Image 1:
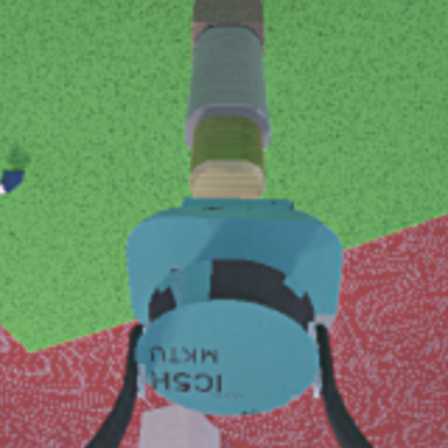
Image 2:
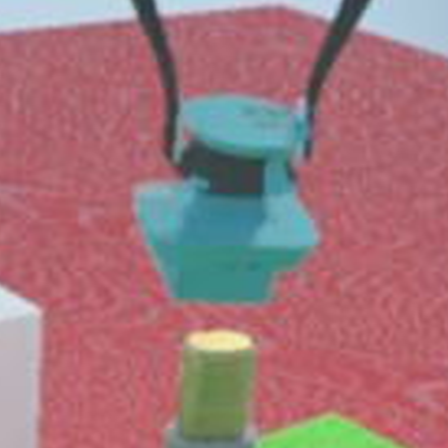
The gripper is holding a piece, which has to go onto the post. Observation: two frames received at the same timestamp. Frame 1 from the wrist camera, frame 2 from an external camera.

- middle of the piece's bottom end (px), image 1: (237, 236)
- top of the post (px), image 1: (227, 187)
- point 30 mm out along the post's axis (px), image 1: (227, 248)
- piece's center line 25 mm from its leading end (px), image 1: (234, 281)
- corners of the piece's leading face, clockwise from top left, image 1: (181, 196), (295, 199), (290, 274), (184, 270)
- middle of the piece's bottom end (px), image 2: (211, 282)
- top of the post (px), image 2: (219, 340)
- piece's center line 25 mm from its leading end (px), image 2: (225, 216)
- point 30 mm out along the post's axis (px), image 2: (227, 256)
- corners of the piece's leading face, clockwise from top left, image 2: (153, 259), (248, 262), (269, 304), (172, 303)
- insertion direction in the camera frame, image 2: [-0.09, 0.87, 0.48]
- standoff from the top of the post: 19.3 mm
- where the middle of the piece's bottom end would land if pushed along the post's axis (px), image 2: (206, 335)
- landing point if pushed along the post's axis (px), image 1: (237, 198)
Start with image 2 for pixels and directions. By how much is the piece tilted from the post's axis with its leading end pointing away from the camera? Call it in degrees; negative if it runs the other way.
10
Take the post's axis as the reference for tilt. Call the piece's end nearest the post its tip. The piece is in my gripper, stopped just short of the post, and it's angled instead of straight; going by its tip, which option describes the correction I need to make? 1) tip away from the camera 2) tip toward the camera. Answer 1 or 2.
2
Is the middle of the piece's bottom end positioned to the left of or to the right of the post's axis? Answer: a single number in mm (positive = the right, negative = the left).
-4.5
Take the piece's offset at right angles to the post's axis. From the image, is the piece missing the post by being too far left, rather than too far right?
Yes
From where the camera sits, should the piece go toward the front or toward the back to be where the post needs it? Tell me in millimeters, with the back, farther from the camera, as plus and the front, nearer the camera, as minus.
-3.4 mm
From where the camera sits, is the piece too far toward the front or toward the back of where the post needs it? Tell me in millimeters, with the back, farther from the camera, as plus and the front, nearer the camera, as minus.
+3.4 mm
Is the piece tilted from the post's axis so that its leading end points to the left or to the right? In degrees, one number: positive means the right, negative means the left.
-6
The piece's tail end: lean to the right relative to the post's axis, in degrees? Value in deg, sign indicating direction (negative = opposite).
6
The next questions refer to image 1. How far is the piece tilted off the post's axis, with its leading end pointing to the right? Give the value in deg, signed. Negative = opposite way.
3
